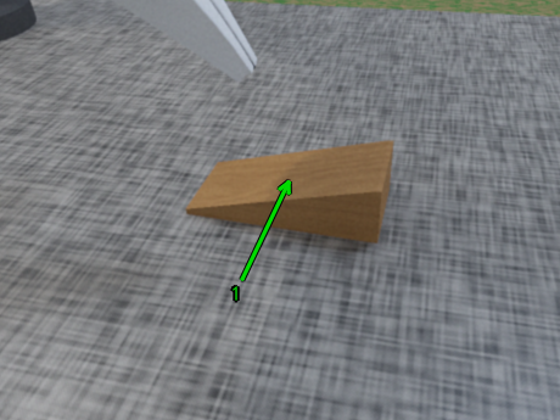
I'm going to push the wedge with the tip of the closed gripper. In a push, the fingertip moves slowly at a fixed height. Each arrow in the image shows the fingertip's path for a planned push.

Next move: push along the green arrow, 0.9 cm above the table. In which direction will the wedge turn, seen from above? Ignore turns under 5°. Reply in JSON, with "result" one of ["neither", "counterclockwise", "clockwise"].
{"result": "clockwise"}
